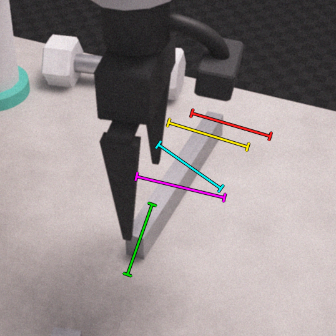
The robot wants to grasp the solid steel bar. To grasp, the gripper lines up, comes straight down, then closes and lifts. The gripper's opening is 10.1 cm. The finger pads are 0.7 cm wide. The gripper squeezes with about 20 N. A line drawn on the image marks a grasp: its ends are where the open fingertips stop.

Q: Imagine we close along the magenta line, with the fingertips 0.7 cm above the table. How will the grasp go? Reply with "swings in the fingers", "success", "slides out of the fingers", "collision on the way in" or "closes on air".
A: success
